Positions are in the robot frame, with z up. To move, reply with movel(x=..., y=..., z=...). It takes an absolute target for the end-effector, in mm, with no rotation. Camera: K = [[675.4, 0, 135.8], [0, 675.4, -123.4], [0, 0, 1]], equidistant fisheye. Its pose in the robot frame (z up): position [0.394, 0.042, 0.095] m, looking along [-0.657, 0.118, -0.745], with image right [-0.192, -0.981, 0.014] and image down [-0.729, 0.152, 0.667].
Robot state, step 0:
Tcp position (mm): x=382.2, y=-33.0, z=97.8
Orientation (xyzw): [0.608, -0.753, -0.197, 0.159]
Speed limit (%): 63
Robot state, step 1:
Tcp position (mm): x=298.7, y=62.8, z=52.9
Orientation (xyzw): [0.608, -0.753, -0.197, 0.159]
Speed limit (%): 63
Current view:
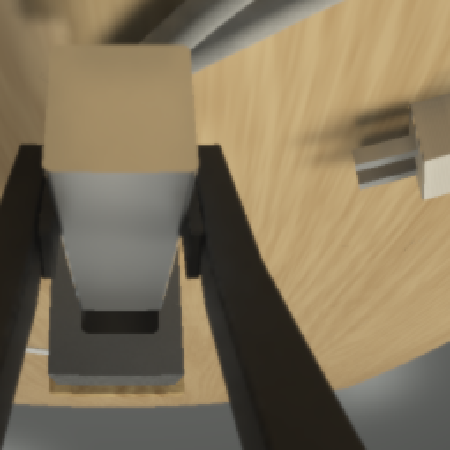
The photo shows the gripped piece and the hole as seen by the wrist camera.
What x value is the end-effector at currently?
298.7
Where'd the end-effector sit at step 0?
x=382.2, y=-33.0, z=97.8
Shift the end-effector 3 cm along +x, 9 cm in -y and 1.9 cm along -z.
movel(x=328.7, y=-27.2, z=33.9)
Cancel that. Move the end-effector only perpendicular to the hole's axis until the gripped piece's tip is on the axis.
movel(x=298.7, y=63.0, z=52.9)
